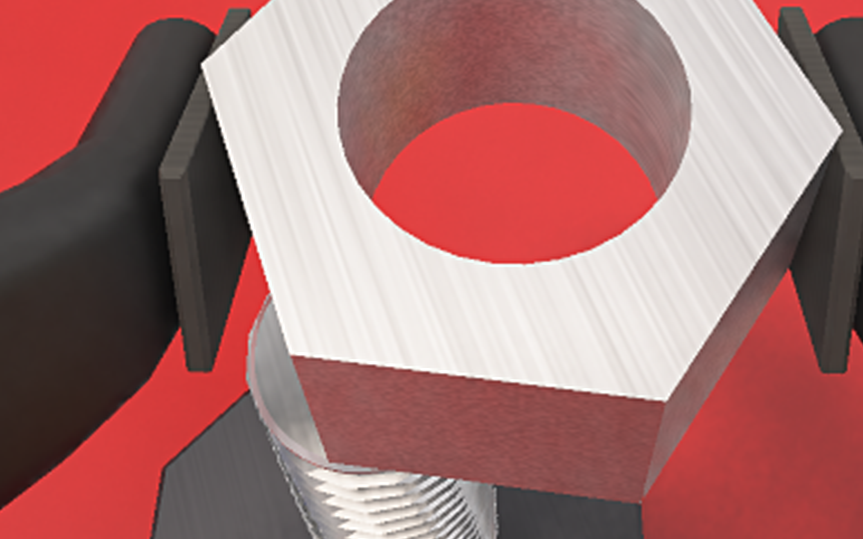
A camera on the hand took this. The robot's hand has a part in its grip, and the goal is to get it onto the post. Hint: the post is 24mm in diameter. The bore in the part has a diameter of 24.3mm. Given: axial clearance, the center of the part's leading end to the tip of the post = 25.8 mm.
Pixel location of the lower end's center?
(514, 232)
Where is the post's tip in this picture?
(366, 344)
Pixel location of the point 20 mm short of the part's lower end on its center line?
(514, 99)
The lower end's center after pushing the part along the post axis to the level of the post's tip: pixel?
(515, 354)
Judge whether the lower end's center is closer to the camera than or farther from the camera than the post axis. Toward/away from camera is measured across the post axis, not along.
Closer
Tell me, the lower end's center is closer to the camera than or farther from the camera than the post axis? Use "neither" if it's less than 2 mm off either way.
Closer
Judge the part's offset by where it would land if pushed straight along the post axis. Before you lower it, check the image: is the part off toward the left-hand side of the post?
No
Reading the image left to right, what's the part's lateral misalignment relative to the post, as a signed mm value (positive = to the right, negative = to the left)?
+14.1 mm
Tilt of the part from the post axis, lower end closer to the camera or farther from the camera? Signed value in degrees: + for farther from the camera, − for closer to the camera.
0
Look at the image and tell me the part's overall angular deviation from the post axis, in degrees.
0°
